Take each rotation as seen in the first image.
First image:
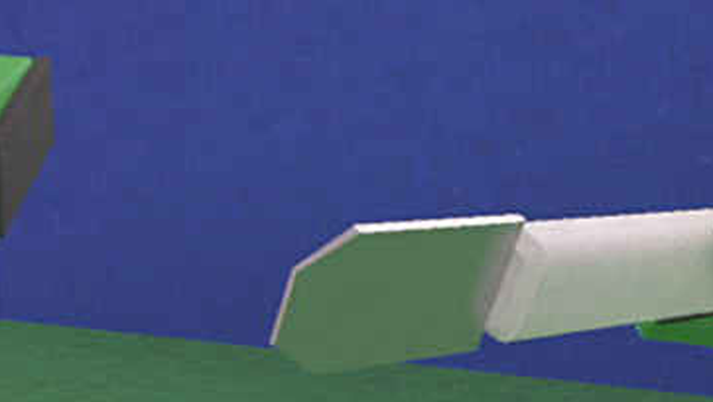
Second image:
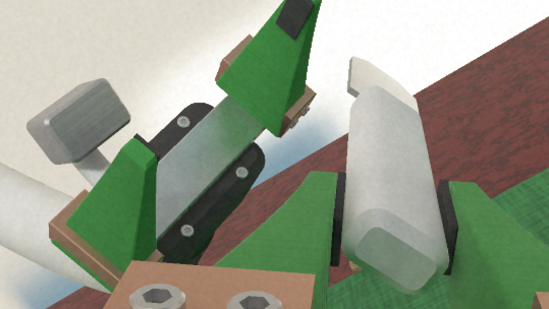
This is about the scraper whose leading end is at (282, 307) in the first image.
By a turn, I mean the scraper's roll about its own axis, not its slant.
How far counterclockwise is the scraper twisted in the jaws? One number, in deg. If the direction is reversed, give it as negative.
30
